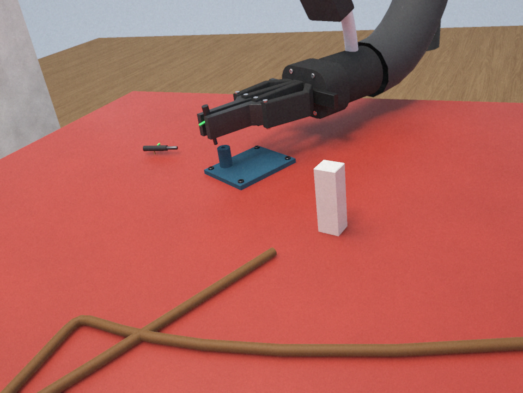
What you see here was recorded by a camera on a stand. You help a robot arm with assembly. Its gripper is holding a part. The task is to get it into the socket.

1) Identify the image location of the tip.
(216, 144)
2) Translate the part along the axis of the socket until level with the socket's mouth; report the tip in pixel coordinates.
(217, 151)
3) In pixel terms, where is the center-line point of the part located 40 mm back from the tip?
(204, 106)
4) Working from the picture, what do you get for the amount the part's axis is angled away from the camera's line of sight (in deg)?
63.5 degrees
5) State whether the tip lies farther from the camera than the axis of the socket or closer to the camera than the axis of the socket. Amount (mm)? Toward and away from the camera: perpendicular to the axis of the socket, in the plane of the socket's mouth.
Hard to tell from this view: somewhere between 15.0 mm closer and 4.0 mm closer. A closer look or another angle would help.
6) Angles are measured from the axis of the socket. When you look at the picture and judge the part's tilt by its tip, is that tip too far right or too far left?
The tip is too far right.
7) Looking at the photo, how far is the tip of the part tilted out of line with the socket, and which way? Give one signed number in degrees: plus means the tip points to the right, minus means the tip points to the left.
5.7°
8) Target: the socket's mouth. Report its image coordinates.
(223, 147)
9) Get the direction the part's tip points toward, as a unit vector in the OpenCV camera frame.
[0.20, 0.81, 0.55]
